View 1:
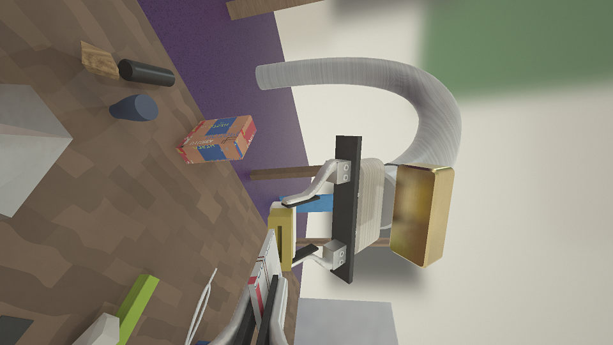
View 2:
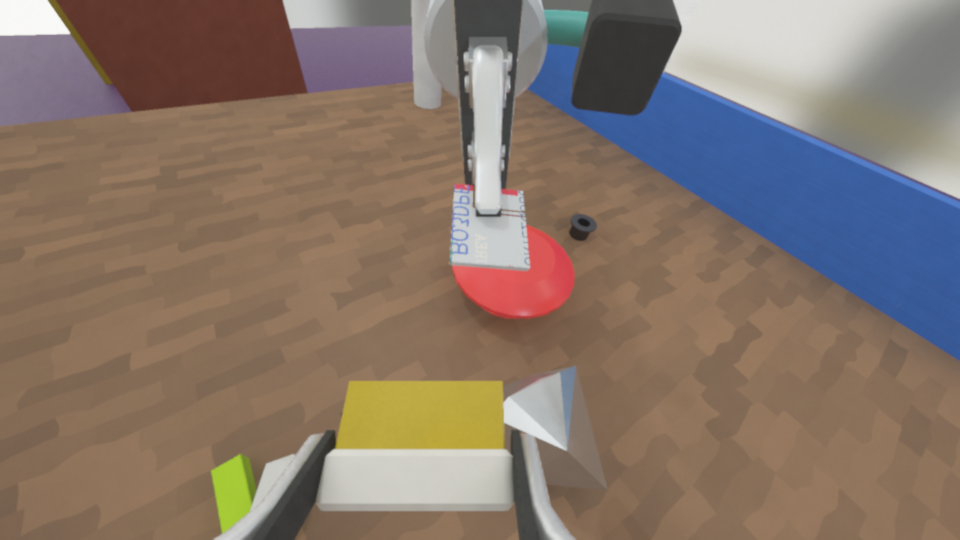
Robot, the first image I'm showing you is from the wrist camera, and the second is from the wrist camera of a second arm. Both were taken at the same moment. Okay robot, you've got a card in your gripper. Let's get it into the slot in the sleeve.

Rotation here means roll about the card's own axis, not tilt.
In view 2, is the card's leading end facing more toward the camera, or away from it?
toward

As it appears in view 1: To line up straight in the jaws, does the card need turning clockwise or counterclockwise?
clockwise

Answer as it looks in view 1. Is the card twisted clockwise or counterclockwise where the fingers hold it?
counterclockwise

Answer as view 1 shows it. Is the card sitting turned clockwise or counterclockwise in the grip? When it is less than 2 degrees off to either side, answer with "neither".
counterclockwise

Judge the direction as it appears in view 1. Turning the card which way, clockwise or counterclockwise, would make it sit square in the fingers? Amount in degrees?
clockwise, 9 degrees
